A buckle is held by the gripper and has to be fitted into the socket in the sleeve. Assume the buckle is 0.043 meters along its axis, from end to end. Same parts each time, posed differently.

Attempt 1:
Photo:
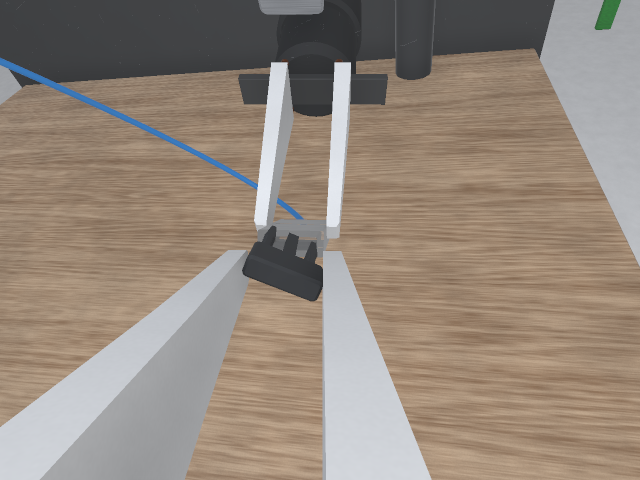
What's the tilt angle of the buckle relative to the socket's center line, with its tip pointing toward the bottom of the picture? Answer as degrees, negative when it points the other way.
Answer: -10.3
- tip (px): [292, 239]
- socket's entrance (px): [290, 243]

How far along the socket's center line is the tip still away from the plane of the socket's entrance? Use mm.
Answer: Can't tell exactly from nearly end-on: probably 0 to 15 mm. A side view would settle it.

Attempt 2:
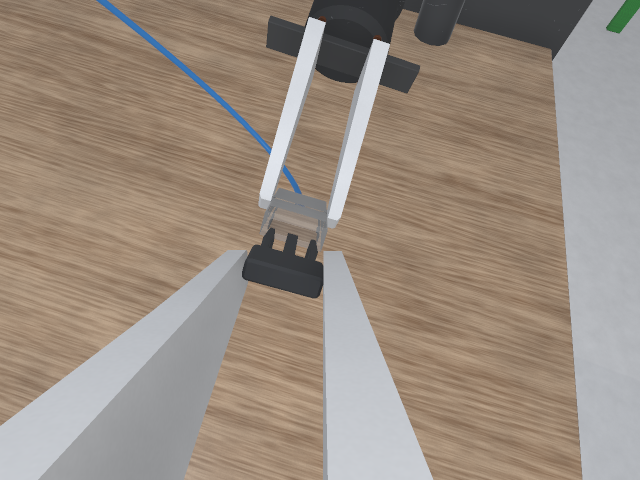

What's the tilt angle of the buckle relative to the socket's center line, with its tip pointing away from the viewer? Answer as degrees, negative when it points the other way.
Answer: 0.1
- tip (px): [291, 239]
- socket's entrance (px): [293, 231]
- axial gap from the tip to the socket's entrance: 11.1 mm

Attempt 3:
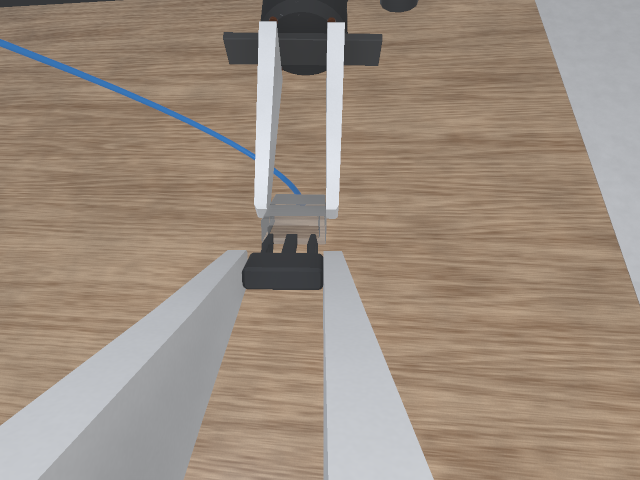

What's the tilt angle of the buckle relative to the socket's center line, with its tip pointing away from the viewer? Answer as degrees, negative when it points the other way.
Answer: 0.0
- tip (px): [292, 239]
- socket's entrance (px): [293, 231]
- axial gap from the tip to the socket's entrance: 10.6 mm

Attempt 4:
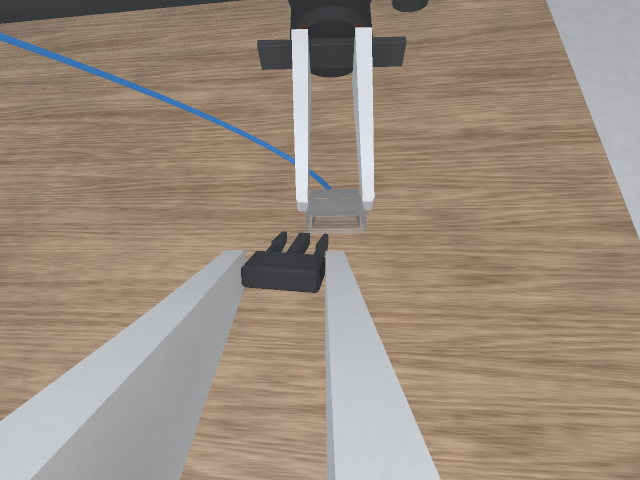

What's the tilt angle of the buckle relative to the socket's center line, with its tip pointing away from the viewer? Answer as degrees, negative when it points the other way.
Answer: -1.6
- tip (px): [304, 237]
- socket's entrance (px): [336, 222]
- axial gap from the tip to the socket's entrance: 28.1 mm

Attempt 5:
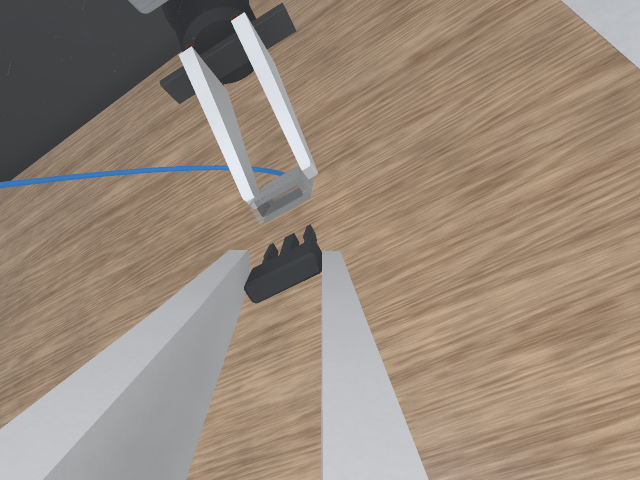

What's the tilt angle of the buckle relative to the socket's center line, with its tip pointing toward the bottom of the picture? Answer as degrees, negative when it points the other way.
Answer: 0.1
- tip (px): [292, 239]
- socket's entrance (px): [279, 201]

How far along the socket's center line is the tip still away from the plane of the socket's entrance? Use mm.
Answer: Can't tell exactly from nearly end-on: probably 19 to 39 mm. A side view would settle it.

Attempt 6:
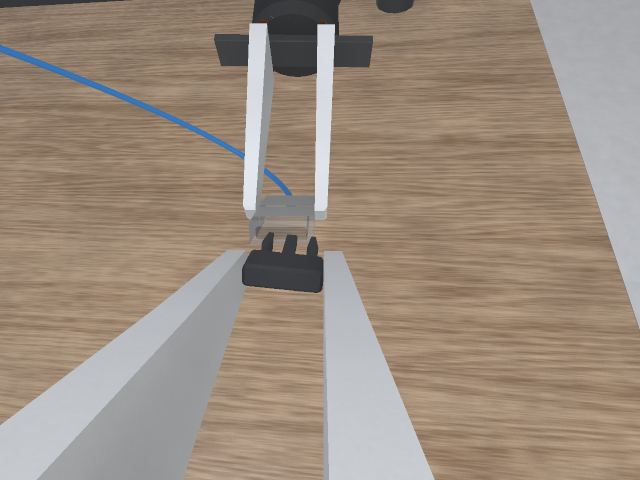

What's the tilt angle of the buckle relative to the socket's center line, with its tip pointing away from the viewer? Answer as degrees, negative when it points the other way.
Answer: 0.6
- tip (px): [292, 239]
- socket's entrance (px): [281, 233]
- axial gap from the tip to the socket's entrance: 11.4 mm

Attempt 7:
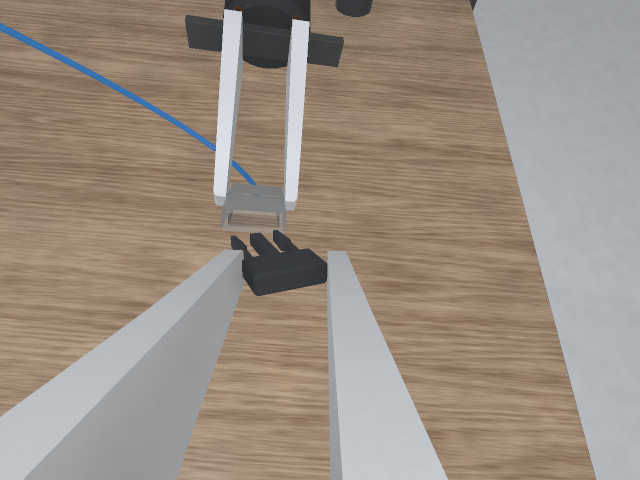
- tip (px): [254, 238]
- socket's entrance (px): [254, 220]
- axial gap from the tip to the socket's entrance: 19.6 mm
